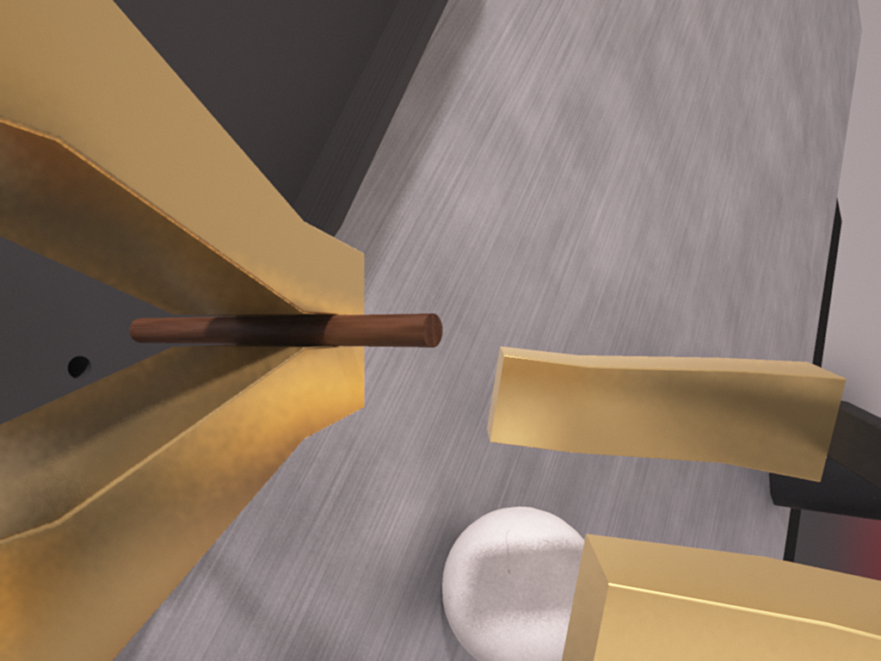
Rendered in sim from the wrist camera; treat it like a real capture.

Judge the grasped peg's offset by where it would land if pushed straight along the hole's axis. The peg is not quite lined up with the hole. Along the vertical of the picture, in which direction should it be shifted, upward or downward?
Downward

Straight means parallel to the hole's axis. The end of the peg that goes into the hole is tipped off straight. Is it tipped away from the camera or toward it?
toward
